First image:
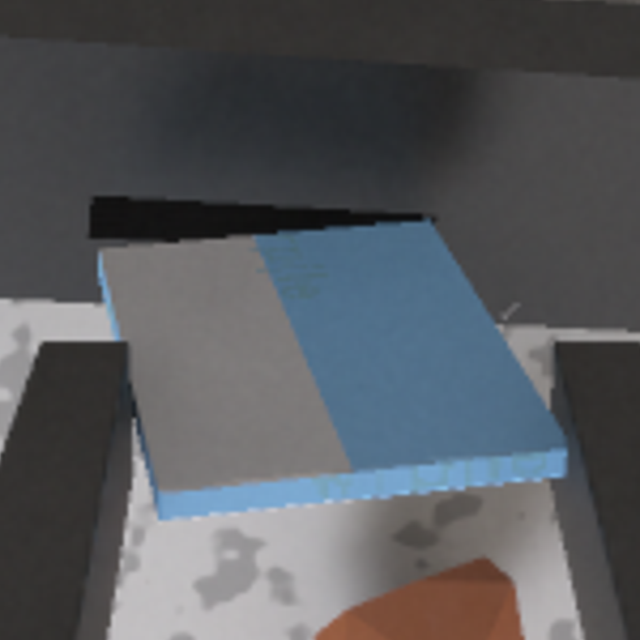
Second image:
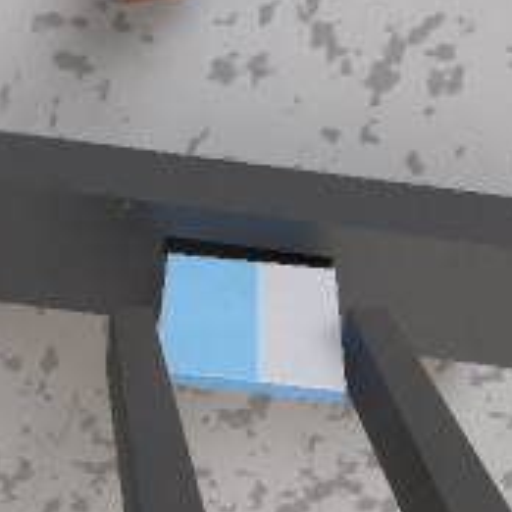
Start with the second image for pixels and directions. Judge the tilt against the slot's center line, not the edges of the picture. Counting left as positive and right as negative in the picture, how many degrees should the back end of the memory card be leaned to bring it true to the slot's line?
-6.4°

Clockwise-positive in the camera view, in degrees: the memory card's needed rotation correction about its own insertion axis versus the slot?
5.7°

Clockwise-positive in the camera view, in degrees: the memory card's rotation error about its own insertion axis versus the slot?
-5.7°

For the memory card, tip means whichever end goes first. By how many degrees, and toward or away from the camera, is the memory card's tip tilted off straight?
2.2 degrees, away from the camera.

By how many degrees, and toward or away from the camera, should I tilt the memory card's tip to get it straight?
2.2 degrees, toward the camera.

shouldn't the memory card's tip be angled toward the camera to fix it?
yes
